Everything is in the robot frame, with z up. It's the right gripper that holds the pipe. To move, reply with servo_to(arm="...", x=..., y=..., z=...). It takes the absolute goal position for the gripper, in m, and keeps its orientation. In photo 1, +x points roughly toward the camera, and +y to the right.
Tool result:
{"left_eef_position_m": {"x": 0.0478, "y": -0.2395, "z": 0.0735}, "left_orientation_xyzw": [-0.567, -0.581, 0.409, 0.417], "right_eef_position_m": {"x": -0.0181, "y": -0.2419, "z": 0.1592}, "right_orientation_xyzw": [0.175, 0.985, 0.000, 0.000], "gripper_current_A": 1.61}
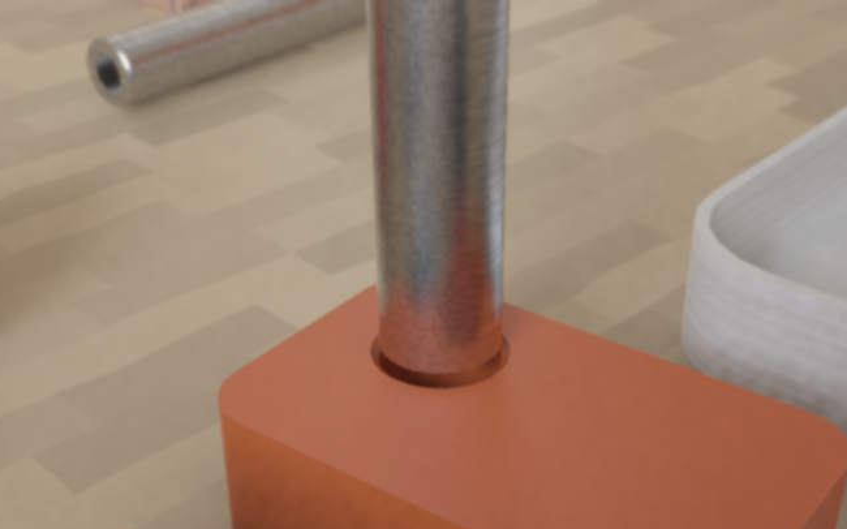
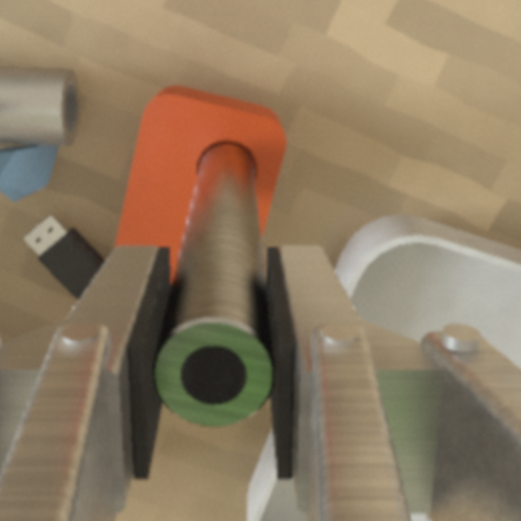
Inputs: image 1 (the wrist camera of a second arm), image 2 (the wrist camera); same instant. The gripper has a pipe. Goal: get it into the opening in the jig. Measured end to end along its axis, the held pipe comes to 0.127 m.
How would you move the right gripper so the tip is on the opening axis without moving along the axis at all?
servo_to(arm="right", x=-0.0182, y=-0.2419, z=0.1592)
